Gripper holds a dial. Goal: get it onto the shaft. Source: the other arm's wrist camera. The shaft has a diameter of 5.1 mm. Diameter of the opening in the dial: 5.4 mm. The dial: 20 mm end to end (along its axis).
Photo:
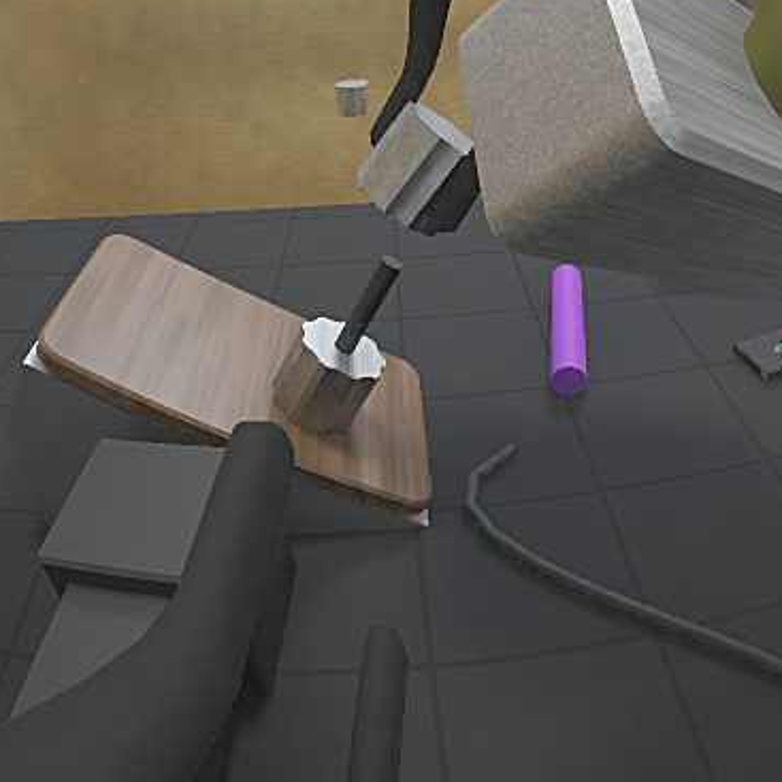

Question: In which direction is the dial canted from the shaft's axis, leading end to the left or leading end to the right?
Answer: Left

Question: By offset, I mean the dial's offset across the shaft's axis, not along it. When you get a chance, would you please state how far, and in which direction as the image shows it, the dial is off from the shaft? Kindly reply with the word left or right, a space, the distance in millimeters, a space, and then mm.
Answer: left 5.7 mm

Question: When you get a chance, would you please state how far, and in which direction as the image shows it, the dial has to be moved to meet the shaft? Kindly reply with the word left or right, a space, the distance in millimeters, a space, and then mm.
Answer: right 5.7 mm

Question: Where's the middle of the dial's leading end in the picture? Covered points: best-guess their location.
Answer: (396, 204)

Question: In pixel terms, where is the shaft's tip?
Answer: (392, 262)

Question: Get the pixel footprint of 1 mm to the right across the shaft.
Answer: 4.4

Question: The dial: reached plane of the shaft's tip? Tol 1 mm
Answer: No

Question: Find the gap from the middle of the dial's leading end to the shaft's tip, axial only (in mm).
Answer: 13.3 mm

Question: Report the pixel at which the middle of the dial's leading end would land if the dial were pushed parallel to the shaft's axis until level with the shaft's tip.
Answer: (369, 252)
